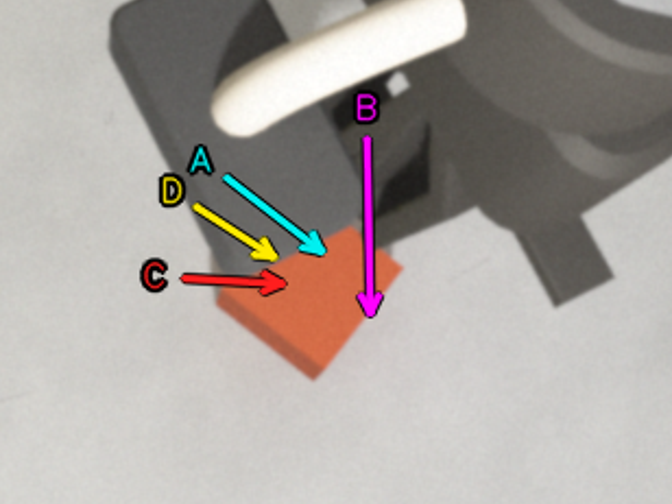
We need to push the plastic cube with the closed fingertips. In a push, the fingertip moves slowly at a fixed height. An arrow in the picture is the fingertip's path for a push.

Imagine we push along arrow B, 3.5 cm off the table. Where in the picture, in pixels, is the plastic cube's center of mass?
(307, 286)

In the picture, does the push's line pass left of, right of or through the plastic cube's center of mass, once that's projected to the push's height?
Right of it

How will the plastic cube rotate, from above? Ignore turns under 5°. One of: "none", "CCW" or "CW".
CW
